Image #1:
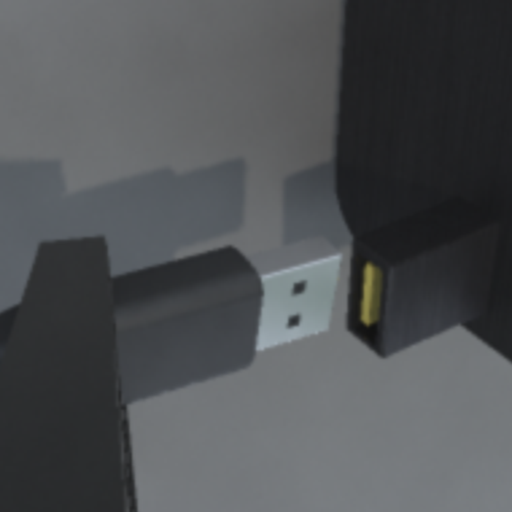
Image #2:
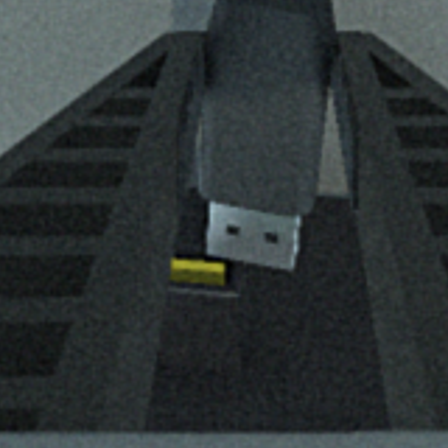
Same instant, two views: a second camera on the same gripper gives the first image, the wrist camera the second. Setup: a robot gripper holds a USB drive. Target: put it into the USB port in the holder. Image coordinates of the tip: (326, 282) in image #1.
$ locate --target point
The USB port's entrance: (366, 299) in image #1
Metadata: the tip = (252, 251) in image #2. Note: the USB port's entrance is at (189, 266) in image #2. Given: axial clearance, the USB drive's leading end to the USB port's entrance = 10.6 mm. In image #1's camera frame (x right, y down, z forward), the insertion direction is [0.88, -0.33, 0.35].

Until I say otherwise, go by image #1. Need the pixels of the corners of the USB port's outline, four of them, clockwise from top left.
(357, 251), (382, 271), (375, 346), (351, 326)
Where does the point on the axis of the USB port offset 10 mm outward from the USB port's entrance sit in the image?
(306, 325)
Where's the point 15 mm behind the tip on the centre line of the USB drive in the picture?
(220, 312)
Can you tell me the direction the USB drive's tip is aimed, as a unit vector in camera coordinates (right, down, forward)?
[0.92, -0.24, 0.32]
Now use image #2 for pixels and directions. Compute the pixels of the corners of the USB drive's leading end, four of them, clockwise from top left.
(214, 230), (298, 247), (292, 271), (206, 255)
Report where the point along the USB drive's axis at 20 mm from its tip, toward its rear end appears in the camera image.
(262, 143)
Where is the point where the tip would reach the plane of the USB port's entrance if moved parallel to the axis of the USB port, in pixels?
(253, 298)
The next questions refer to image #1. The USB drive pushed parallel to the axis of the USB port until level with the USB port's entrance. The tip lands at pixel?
(393, 255)
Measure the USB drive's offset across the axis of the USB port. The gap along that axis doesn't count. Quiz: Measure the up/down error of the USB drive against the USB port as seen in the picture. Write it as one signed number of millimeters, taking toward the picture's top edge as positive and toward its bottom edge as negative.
+4.0 mm
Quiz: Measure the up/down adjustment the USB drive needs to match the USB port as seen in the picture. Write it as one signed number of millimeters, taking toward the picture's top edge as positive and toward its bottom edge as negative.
-4.0 mm
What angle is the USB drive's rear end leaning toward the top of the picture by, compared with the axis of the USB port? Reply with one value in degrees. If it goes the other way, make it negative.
6
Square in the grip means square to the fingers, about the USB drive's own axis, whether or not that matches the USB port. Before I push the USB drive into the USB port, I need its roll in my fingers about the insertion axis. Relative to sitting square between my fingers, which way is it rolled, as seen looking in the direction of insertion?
Clockwise
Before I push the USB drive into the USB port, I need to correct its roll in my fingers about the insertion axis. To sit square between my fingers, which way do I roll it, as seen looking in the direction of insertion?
Counterclockwise
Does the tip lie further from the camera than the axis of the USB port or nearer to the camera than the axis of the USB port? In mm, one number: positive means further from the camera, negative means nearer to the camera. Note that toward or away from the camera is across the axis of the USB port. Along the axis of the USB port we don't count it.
-10.1
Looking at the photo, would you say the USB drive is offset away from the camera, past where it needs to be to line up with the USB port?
No
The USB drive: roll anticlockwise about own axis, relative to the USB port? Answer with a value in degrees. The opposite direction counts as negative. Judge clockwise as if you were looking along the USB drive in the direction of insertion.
-4
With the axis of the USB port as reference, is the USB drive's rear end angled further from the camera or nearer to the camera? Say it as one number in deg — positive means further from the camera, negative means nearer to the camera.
1
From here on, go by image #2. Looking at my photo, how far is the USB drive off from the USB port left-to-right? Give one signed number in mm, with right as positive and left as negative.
+9.0 mm
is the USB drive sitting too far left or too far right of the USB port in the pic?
too far right
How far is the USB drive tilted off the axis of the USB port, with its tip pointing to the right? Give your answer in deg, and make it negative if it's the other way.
-4
